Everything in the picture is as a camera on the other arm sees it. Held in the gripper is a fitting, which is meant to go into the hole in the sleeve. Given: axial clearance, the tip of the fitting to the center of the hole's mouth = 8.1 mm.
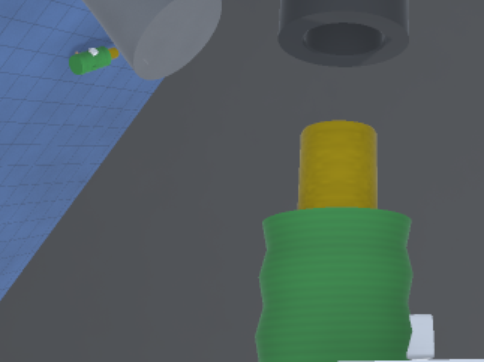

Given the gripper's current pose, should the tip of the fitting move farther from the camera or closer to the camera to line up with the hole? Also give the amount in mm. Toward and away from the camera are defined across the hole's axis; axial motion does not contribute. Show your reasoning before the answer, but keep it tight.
Tip at (339, 132), hole at (344, 41)
Gap along the axis ≈ 8.1 mm
Pushed straight in, it lands at (340, 55)
Its miss has a component of 14.1 px farther from the camera
Scale that way ≈ 4.2 px/mm
Offset = 14.1 / 4.2 = 3.4 mm
Answer: Closer, 3.4 mm
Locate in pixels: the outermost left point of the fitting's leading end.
(300, 132)
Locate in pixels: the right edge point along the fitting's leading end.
(376, 132)
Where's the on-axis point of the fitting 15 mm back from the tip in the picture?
(336, 301)
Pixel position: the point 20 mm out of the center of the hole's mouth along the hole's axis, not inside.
(341, 257)
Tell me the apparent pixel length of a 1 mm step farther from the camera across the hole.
4.4
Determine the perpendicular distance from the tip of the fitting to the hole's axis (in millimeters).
3.4 mm
